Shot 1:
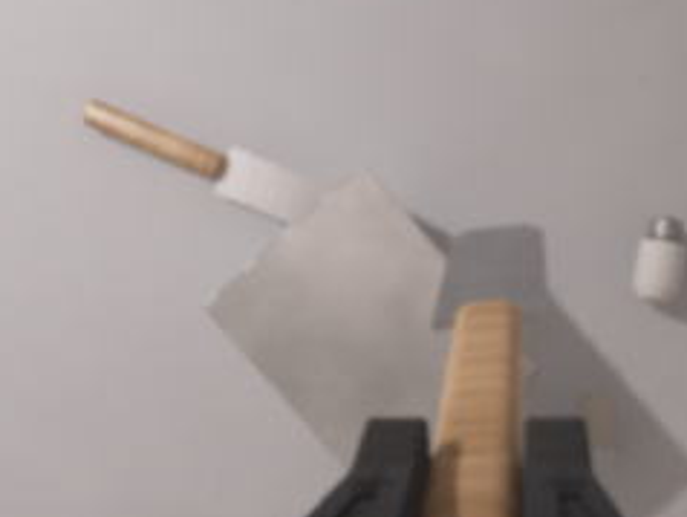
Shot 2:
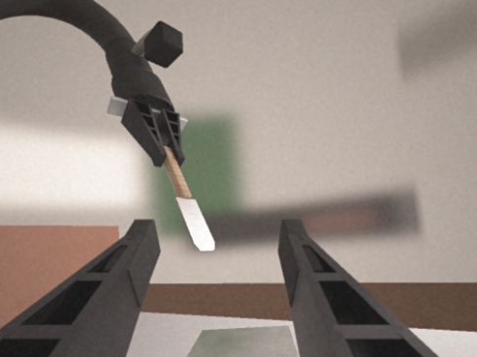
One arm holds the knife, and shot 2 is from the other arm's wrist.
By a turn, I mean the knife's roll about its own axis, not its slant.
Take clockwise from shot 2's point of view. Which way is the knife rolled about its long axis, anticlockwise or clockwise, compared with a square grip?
clockwise
